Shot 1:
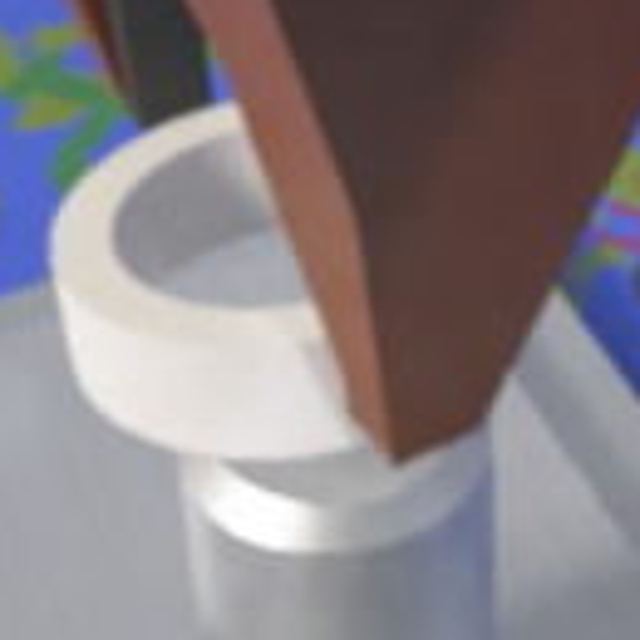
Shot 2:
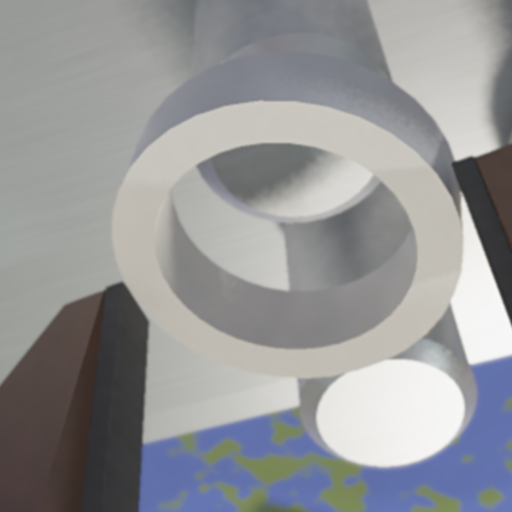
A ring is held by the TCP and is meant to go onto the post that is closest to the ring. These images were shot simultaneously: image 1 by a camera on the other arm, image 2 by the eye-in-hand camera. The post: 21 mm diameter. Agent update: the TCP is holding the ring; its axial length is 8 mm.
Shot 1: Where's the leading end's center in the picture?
x=306, y=316

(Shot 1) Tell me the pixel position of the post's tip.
x=333, y=411

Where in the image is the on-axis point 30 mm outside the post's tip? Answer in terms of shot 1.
x=307, y=43

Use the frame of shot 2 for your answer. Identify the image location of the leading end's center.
x=292, y=197

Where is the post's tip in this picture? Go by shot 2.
x=296, y=143

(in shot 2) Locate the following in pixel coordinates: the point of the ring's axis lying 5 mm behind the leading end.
x=287, y=230

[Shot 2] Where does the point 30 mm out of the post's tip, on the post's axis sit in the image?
x=320, y=341

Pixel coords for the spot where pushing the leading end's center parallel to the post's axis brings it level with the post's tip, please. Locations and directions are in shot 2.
x=287, y=155

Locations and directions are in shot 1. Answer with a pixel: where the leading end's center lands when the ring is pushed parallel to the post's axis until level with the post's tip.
x=313, y=405

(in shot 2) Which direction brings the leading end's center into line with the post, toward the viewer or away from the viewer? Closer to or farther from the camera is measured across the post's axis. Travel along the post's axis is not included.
Toward

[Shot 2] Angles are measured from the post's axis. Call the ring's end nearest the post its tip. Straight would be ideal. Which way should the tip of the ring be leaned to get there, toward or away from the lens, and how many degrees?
Away from the lens, 3°

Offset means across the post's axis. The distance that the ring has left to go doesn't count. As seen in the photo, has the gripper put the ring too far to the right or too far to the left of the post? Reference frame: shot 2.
It has put it too far to the left.

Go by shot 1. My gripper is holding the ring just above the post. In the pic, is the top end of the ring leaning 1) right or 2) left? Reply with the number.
2

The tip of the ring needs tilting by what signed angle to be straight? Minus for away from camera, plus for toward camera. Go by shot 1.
-8°
